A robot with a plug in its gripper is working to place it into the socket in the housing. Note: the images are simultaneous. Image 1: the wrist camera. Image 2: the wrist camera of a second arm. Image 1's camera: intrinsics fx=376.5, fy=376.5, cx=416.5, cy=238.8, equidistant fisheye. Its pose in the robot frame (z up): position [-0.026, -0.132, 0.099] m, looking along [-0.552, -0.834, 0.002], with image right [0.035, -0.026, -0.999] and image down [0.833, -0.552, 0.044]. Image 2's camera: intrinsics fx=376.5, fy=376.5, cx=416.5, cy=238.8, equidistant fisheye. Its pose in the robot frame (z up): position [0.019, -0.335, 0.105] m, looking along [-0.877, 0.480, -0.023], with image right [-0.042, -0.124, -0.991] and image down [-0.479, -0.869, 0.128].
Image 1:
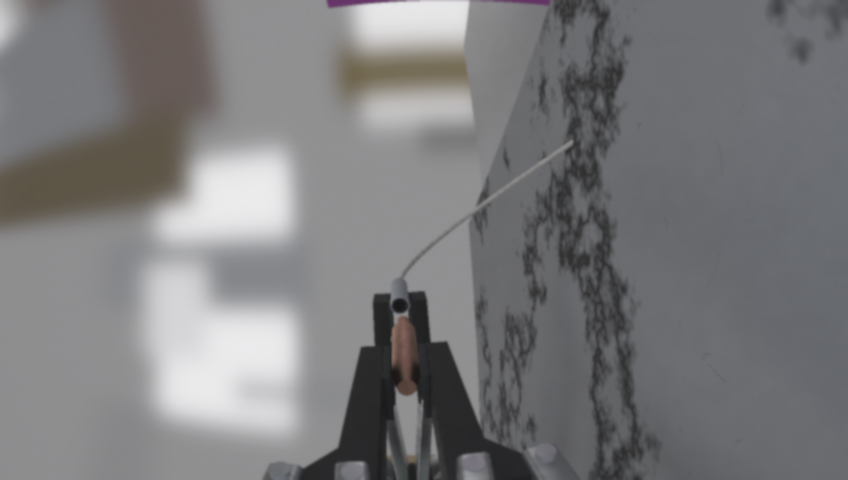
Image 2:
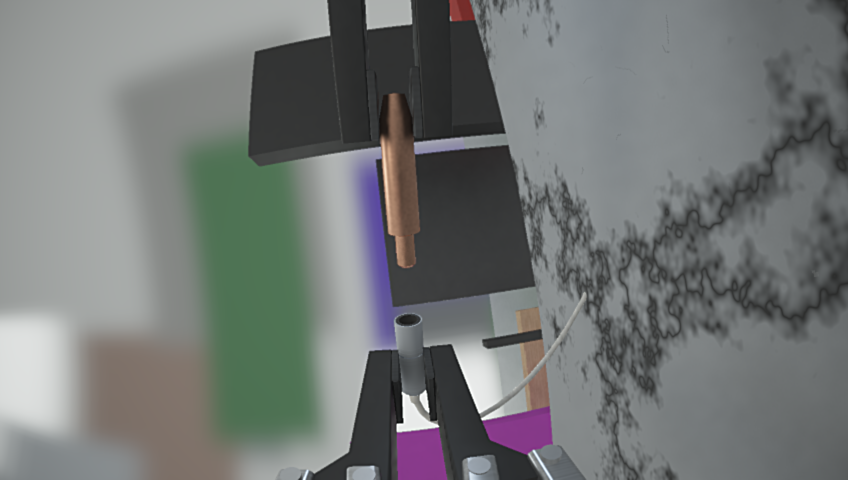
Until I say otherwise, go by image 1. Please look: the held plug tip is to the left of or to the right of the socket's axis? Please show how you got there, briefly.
Tip at (403, 320), socket at (400, 305)
Gap along the axis ≈ 18.7 mm
Pushed straight in, it lands at (402, 304)
Its miss has a component of 2.0 px right
Scale that way ≈ 2.07 px/mm
Offset = 2.0 / 2.07 = 1.0 mm
=> Right
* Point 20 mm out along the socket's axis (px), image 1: (400, 323)
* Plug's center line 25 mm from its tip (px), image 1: (404, 348)
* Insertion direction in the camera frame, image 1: [-0.06, -0.22, 0.97]
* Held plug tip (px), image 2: (406, 265)
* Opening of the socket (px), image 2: (408, 319)
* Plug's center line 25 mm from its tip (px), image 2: (400, 184)
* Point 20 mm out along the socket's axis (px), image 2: (403, 262)
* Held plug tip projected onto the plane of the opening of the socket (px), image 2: (411, 318)
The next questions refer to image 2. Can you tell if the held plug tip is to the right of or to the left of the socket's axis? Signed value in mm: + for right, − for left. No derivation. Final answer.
1.0
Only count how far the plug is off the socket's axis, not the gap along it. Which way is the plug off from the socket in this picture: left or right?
right
